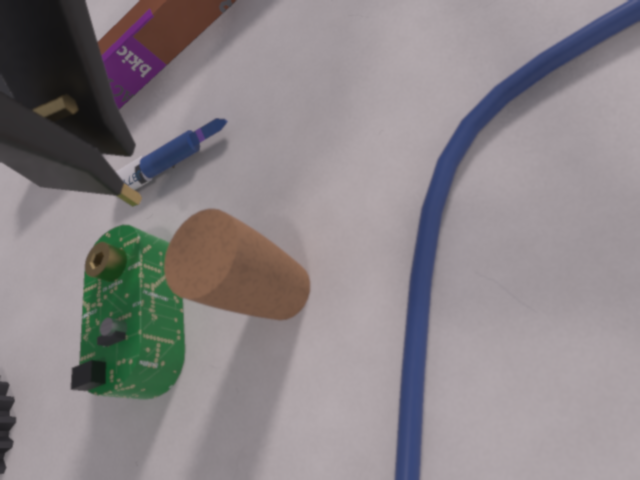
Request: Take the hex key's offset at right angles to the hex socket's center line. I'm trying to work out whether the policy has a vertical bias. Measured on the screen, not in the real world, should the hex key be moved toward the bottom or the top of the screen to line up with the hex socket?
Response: Bottom

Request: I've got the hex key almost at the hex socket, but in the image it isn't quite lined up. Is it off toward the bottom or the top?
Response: top

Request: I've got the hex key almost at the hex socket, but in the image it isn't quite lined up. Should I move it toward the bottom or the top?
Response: bottom

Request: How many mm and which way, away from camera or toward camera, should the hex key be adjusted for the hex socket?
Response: 5.4 mm away from the camera.

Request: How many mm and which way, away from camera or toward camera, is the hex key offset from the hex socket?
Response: 5.4 mm toward the camera.

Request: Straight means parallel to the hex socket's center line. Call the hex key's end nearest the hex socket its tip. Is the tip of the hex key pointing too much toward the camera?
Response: No

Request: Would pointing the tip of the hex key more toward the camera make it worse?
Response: No

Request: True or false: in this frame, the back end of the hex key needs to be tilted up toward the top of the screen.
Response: False
